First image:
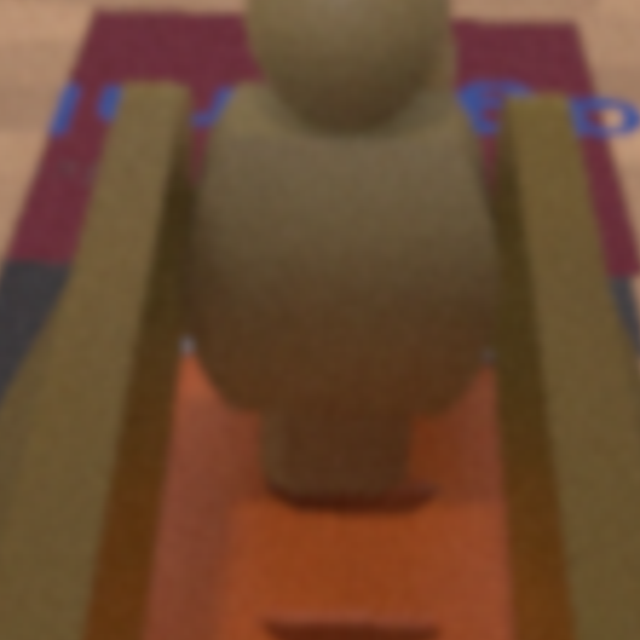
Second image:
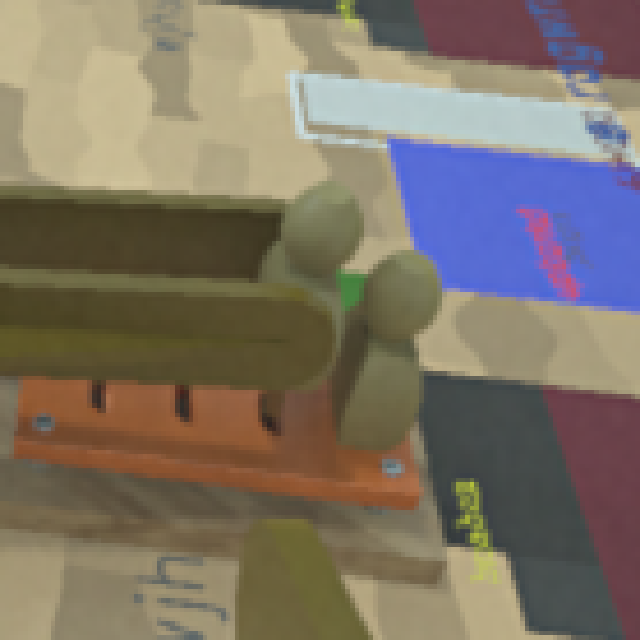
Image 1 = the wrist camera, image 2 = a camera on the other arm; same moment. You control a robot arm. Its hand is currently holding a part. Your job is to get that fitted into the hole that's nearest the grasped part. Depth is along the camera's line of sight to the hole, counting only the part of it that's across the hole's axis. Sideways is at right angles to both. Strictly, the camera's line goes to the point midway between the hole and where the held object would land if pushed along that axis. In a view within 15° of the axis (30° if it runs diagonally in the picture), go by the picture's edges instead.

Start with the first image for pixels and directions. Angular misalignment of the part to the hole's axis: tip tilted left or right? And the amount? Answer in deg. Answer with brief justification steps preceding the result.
Tip at [334, 485]
30 mm back along its center line: [343, 169]
If it were straight, that would be at [343, 169]
The difference has a component of 0.0 px left
At about 13.01 px/mm, that's 0.0 / 13.01 = 0.0 mm
Its top leans asin(0.0 / 30) = 0° that way
=> 0 deg
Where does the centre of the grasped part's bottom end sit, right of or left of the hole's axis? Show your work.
Tip at [334, 485], hole at [352, 497]
Gap along the axis ≈ 1.3 mm
Pushed straight in, it lands at [334, 497]
Its miss has a component of 18.9 px left
Scale that way ≈ 11.85 px/mm
Offset = 18.9 / 11.85 = 1.6 mm
=> left
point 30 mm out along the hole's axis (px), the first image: [364, 184]
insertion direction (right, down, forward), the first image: [-0.03, 0.95, 0.31]
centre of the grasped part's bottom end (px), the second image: [270, 400]
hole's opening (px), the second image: [269, 410]
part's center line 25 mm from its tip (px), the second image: [299, 306]
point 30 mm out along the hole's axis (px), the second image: [304, 296]
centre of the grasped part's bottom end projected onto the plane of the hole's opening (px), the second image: [268, 405]
